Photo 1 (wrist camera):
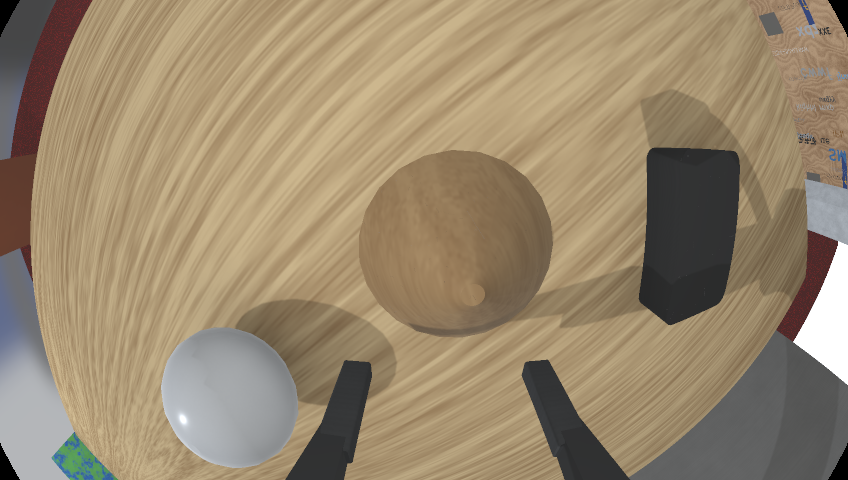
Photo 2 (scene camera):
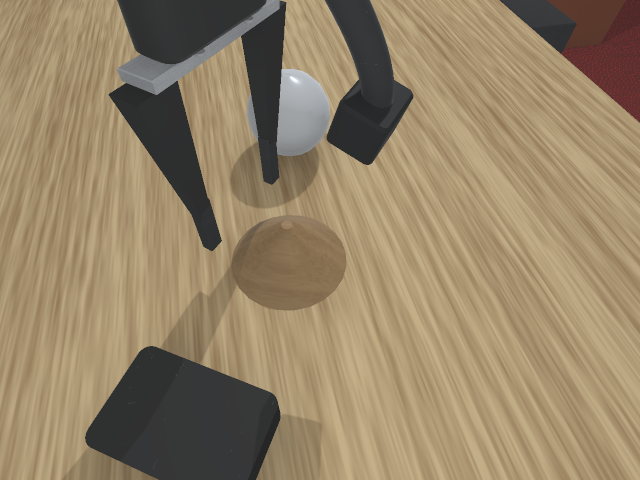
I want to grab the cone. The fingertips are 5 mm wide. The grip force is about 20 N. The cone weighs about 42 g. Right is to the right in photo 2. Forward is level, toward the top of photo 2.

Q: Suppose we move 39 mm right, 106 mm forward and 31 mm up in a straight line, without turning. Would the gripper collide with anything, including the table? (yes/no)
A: yes
